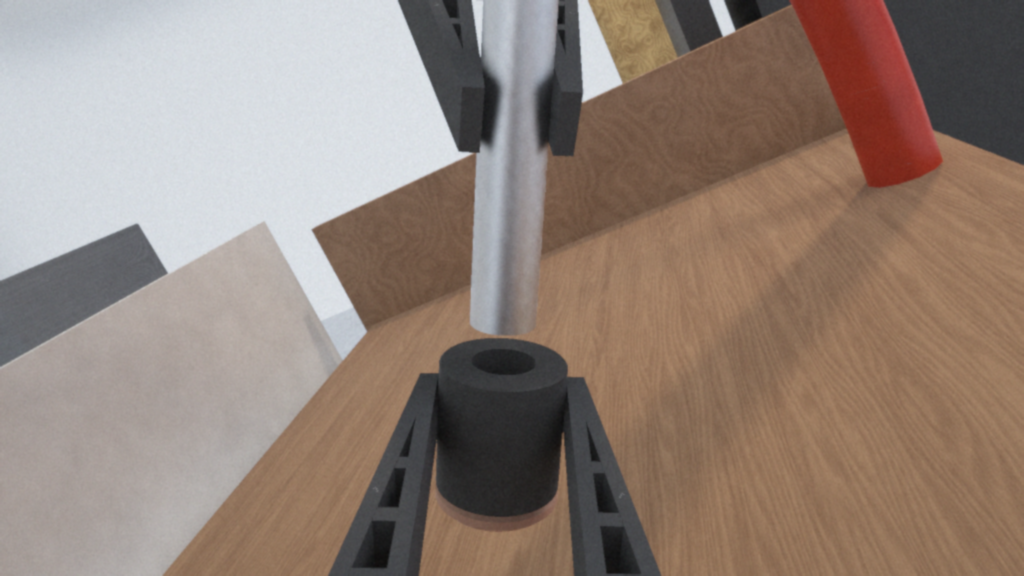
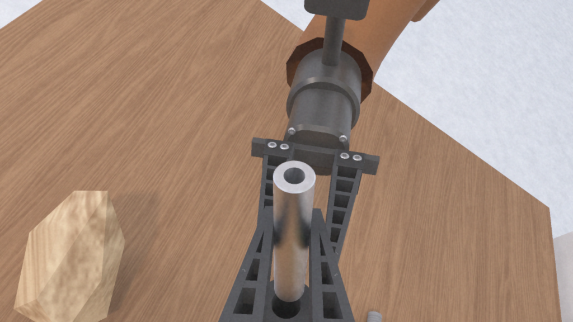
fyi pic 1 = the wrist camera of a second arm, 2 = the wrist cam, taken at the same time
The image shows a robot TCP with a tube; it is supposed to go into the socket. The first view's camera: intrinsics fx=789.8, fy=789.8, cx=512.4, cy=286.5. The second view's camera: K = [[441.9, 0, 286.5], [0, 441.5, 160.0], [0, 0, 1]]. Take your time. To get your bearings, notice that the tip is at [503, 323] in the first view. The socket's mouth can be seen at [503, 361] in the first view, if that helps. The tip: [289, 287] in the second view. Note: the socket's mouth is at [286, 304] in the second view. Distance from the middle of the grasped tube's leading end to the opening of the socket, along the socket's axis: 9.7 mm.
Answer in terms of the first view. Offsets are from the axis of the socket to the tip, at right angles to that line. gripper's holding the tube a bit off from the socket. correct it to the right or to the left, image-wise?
to the right
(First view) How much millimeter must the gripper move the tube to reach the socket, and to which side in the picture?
1 mm to the right
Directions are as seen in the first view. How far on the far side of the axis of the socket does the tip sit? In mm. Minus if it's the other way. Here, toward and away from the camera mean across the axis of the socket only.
-3
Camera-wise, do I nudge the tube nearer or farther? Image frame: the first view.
farther
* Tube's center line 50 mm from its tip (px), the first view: [517, 61]
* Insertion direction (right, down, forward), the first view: [-0.06, 0.95, 0.31]
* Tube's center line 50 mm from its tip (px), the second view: [292, 222]
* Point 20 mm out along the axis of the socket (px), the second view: [286, 283]
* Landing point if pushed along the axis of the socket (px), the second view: [288, 297]
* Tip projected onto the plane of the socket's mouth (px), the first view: [500, 368]
